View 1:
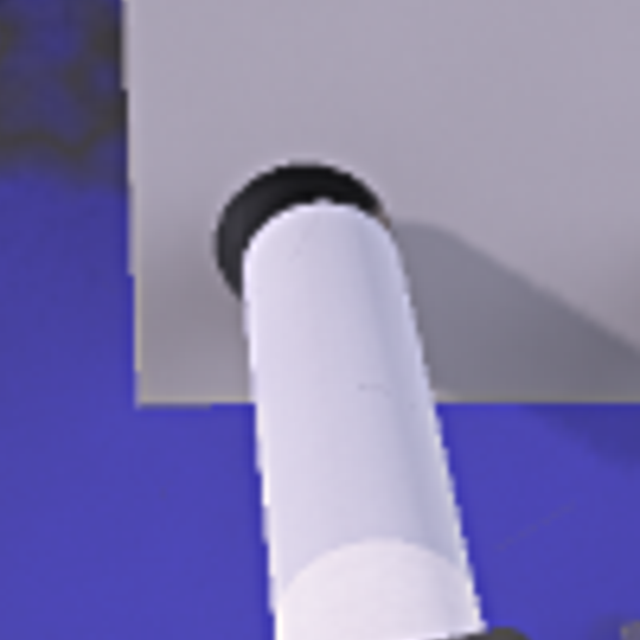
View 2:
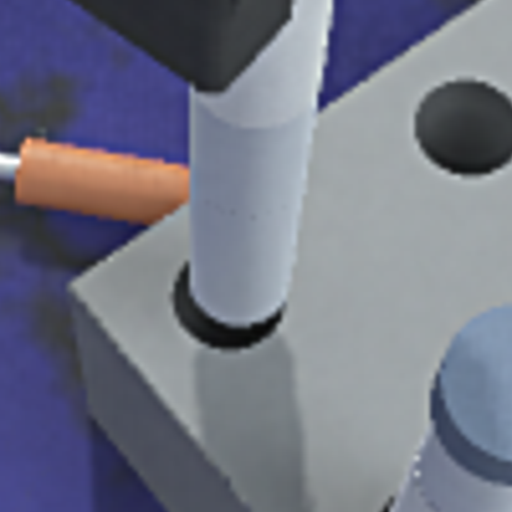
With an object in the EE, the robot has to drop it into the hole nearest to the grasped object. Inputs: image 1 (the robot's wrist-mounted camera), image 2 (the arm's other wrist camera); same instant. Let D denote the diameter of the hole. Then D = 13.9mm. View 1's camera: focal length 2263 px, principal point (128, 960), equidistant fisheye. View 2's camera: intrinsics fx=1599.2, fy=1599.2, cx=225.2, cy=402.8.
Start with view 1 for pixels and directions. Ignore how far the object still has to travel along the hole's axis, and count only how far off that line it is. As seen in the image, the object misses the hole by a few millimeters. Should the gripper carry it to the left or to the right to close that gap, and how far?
To the left, 1.0 mm
